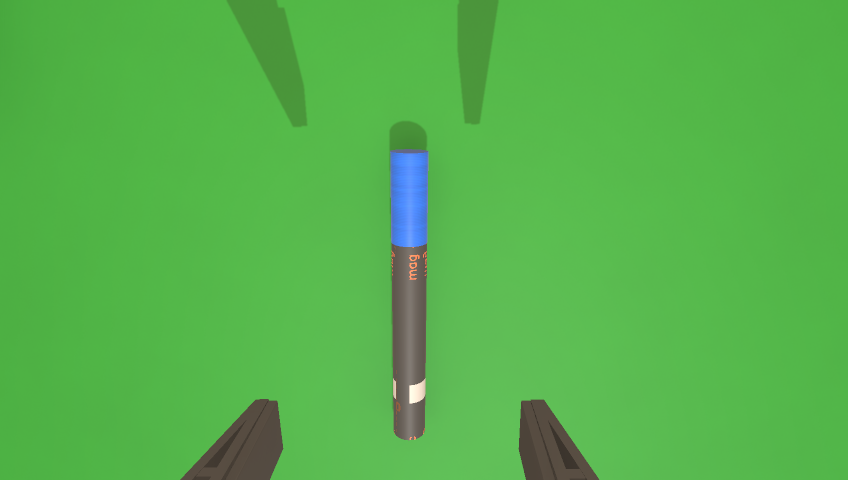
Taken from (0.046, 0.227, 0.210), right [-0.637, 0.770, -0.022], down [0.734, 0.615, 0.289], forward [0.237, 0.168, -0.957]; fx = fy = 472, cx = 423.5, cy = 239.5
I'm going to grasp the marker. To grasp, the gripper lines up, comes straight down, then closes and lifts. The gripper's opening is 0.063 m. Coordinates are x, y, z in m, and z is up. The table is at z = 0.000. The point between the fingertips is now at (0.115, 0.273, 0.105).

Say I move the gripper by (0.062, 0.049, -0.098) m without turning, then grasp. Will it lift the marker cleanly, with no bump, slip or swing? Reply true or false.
true

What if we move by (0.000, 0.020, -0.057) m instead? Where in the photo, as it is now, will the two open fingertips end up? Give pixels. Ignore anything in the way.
(368, 354) and (531, 354)

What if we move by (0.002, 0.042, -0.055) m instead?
(410, 392) and (571, 392)

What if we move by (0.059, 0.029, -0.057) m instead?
(300, 462) and (450, 462)
